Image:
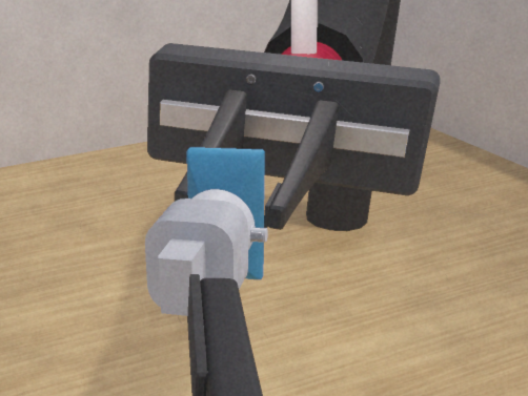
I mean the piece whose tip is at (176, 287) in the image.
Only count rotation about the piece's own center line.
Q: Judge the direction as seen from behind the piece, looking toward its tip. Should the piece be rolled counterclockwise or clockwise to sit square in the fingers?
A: counterclockwise
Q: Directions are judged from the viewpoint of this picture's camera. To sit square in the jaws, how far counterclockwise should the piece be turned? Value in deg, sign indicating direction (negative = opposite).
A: -6
